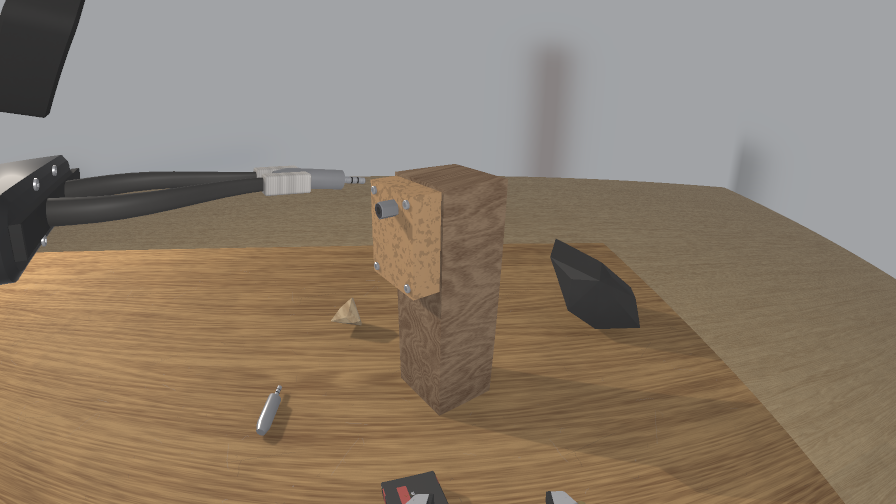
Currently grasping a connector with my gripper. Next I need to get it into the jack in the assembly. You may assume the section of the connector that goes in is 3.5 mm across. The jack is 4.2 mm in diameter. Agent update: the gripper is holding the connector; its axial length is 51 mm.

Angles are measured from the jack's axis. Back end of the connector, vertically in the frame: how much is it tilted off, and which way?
10°, up
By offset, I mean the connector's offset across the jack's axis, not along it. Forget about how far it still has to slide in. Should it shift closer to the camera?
No
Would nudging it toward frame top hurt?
Yes
